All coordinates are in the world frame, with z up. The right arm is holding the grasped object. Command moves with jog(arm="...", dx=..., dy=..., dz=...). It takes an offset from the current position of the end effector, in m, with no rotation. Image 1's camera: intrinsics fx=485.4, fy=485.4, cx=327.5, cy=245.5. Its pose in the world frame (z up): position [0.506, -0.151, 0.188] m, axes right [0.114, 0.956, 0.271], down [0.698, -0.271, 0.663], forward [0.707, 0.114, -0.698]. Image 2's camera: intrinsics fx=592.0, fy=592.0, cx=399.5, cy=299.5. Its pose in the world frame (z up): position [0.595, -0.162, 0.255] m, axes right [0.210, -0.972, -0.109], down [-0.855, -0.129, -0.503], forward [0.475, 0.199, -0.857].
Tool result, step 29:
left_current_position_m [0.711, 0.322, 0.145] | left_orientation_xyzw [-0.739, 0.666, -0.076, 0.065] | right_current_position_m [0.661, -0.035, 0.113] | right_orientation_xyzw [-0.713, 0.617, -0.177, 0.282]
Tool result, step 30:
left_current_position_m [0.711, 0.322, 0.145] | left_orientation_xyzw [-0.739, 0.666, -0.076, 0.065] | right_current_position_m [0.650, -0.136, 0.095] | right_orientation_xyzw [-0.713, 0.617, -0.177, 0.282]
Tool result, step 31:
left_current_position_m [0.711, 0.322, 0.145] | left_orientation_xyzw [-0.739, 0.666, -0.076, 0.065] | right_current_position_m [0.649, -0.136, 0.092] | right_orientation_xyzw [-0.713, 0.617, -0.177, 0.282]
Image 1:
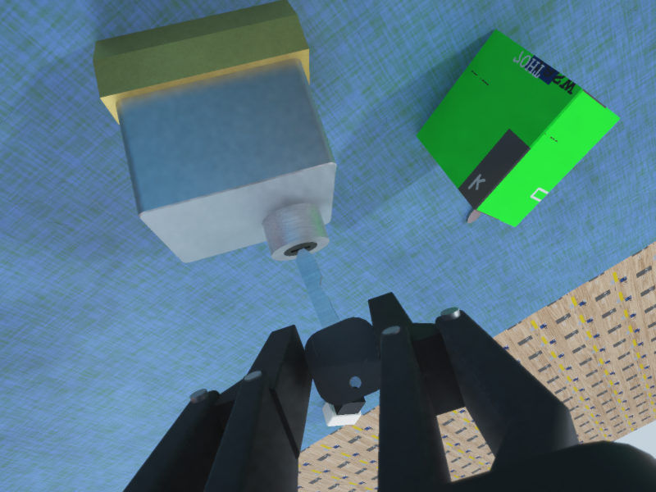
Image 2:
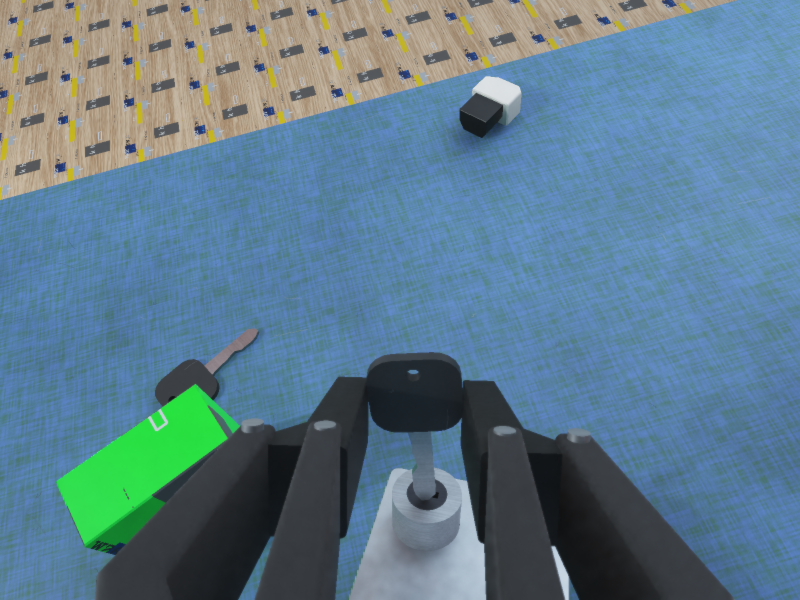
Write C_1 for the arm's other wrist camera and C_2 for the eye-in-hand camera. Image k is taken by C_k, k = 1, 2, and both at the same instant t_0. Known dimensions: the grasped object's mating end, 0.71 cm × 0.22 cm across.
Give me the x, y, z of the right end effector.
[0.649, -0.136, 0.092]

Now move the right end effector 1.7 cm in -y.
jog(arm="right", dx=0.000, dy=-0.017, dz=0.000)
